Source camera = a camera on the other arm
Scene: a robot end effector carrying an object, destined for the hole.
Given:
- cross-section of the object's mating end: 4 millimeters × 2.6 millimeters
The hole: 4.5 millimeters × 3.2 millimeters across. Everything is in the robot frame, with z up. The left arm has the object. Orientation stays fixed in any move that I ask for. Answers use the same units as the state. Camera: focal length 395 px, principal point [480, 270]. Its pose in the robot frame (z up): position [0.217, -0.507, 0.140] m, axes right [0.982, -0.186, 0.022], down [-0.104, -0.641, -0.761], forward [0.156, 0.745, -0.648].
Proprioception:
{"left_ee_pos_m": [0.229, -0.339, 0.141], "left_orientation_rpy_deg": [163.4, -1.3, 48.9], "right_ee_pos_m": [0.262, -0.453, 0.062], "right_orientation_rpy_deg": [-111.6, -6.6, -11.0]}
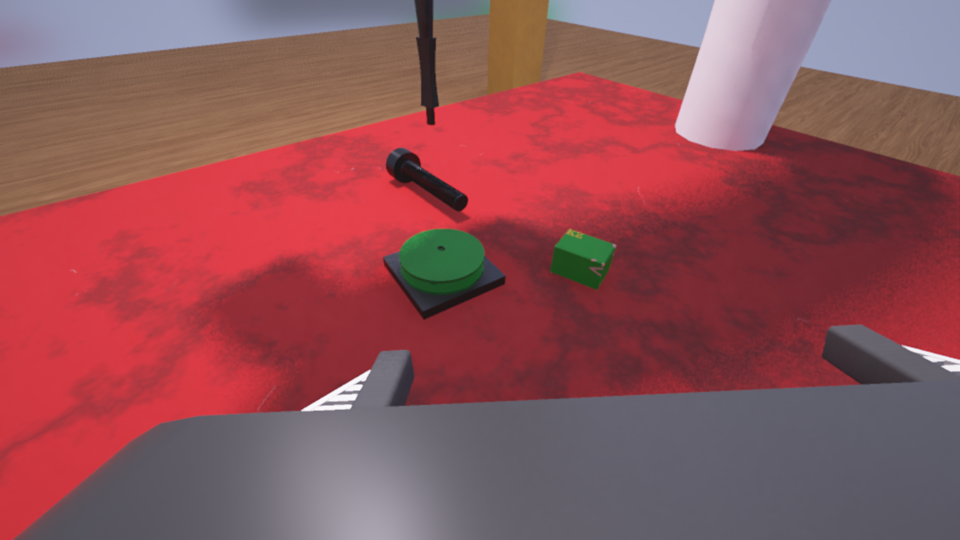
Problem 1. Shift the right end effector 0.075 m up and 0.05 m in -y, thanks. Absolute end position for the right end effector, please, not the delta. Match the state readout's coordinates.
[0.262, -0.503, 0.137]
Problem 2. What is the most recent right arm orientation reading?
[-111.6, -6.6, -11.0]
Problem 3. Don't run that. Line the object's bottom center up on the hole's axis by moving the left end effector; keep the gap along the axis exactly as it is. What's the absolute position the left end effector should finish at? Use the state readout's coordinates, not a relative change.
[0.230, -0.342, 0.141]
